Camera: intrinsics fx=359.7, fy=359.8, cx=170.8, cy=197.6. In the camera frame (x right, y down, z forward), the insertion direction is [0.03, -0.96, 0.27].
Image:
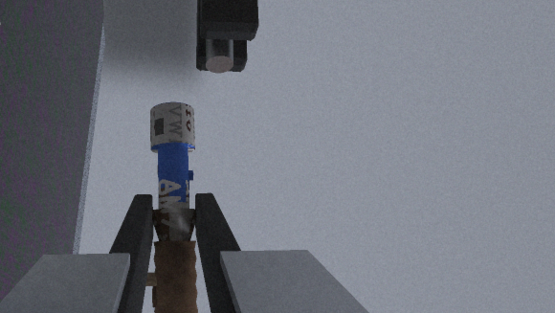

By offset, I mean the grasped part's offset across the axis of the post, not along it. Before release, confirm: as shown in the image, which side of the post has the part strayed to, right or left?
Left
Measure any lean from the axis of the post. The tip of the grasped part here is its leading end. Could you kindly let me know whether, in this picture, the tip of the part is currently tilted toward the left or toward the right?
The tip is tilted toward the left.
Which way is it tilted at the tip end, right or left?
left
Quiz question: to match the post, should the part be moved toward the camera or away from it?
Toward it
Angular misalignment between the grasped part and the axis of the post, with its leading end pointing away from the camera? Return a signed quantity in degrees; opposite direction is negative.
-7
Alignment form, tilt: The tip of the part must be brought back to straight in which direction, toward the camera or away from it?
The tip must be brought back 7° away from the camera.
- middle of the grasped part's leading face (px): (172, 110)
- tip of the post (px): (219, 64)
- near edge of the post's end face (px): (220, 55)
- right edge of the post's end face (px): (233, 64)
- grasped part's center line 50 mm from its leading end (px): (174, 248)
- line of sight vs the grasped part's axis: 68 degrees
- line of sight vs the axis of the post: 54 degrees
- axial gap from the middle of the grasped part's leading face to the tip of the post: 1.1 mm
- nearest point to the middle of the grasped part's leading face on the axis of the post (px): (219, 68)
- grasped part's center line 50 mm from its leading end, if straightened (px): (167, 247)
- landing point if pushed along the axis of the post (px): (172, 108)
